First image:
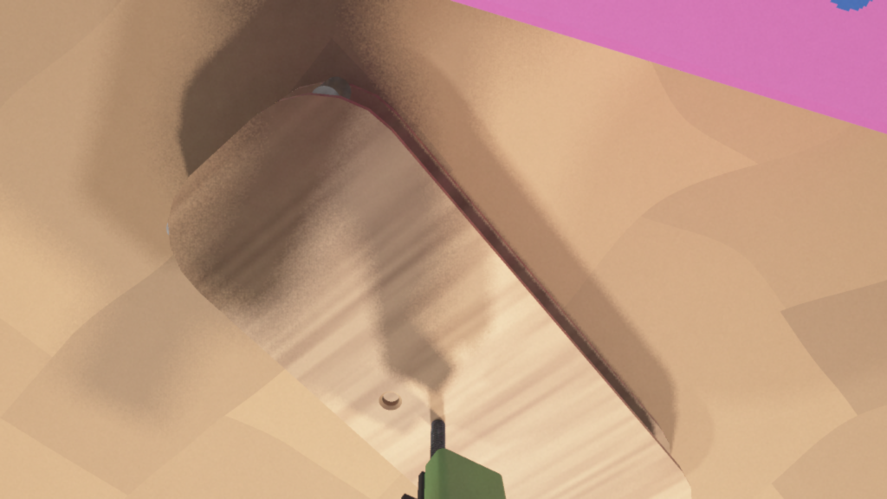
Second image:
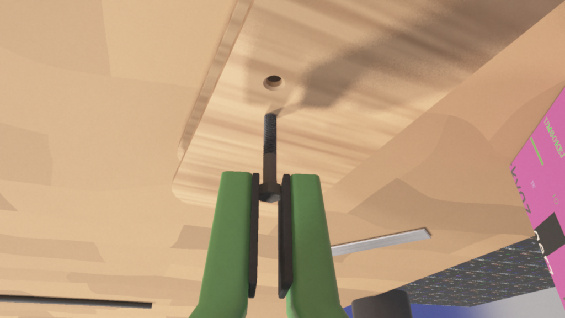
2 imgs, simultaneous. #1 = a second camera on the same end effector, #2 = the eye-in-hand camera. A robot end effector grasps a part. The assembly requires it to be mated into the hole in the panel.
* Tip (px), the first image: (438, 424)
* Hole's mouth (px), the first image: (390, 401)
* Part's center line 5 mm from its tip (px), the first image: (437, 442)
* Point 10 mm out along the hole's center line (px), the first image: (385, 436)
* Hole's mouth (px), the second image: (274, 83)
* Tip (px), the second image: (270, 117)
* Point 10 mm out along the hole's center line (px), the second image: (274, 122)
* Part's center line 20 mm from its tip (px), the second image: (269, 195)
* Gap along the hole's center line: 0.1 mm
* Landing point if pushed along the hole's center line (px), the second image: (270, 116)
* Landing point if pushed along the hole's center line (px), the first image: (438, 424)
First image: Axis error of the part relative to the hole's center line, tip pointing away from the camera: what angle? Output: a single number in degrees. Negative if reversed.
0
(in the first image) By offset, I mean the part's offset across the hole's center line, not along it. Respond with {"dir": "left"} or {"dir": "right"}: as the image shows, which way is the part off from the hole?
{"dir": "right"}
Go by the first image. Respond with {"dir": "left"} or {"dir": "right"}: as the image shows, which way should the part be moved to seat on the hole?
{"dir": "left"}
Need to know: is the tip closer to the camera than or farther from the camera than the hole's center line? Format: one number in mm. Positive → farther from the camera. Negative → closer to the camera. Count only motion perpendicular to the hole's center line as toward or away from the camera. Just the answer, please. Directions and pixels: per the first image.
5.1
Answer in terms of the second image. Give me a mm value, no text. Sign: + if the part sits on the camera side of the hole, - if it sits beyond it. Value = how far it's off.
-11.0
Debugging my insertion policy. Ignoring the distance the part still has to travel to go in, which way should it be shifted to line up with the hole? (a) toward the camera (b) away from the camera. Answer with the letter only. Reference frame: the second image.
a
